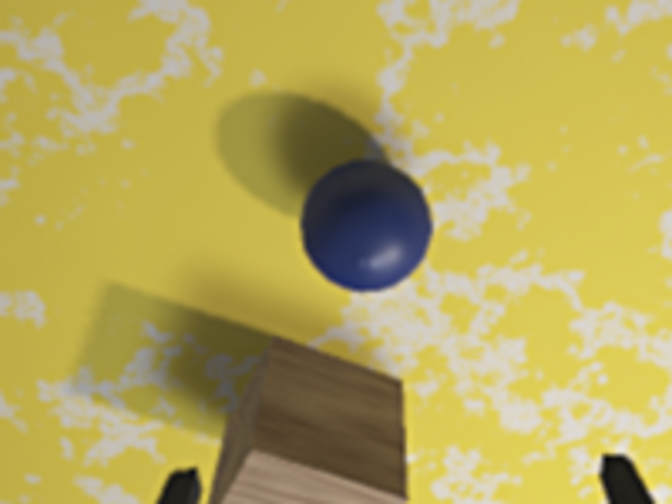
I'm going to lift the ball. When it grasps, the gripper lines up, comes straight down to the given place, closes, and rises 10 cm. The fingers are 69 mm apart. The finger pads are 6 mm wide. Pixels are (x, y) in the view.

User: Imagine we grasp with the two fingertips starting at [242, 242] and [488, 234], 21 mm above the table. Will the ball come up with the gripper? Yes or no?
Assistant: Yes
